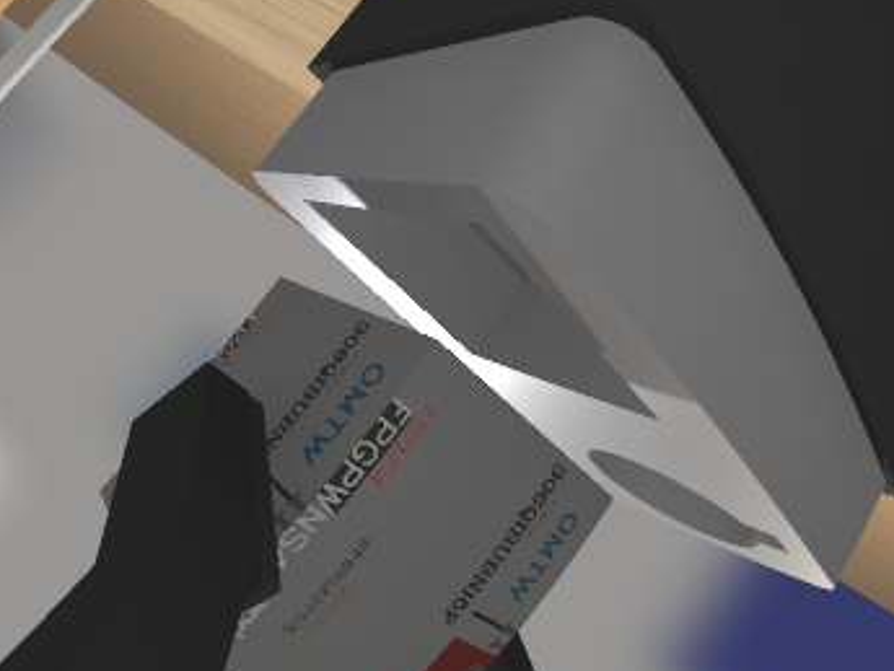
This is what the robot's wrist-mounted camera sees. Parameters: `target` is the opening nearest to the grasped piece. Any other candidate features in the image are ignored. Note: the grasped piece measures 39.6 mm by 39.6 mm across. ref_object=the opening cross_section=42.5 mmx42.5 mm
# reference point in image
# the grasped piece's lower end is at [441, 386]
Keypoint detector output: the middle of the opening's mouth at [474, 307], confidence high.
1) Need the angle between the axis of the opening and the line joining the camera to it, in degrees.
76 degrees

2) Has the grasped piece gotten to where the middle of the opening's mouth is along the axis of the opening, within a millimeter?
No

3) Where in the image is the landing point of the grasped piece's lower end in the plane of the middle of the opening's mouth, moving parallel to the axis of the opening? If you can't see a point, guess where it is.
[488, 318]

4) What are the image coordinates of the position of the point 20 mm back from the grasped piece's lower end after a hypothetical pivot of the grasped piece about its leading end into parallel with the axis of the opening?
[347, 507]

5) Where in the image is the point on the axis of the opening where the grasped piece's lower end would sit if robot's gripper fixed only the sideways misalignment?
[426, 375]

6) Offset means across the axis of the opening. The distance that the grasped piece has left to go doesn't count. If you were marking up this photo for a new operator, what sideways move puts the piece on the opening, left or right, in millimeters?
Left, 2.5 mm

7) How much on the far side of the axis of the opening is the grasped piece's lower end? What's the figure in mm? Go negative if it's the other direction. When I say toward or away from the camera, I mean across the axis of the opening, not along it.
0.8

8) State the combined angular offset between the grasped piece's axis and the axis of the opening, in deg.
0 degrees
